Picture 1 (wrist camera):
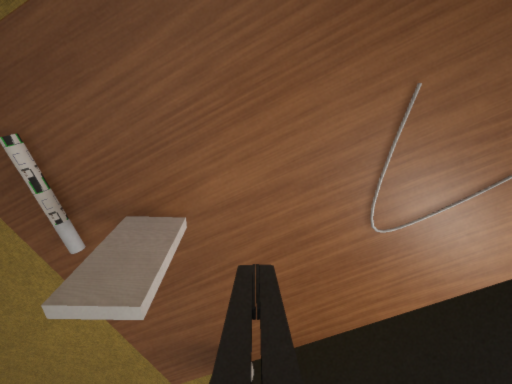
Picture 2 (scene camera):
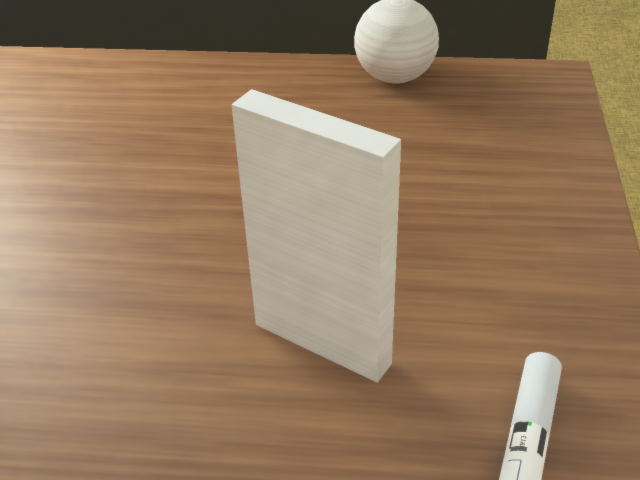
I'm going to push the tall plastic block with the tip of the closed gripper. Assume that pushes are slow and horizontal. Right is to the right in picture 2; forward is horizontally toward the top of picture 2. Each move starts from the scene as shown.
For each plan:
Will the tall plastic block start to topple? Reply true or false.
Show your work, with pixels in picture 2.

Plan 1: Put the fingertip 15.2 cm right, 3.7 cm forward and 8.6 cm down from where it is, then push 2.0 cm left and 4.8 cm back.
Center of mass: [318, 245]
Path: [346, 163] to [300, 234]
The push is 8.2 cm up, and the edge of the base is 0.7 cm past the center of mass.
Tipping takes table friction over about 0.1, and most tables have more.
Answer: true

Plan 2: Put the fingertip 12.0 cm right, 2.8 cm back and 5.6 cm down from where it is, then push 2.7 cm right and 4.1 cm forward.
Center of mass: [318, 245]
Path: [263, 203] to [334, 137]
The push is 11.2 cm up, and the edge of the base is 0.7 cm past the center of mass.
Tipping takes table friction over about 0.1, and most tables have more.
Answer: true
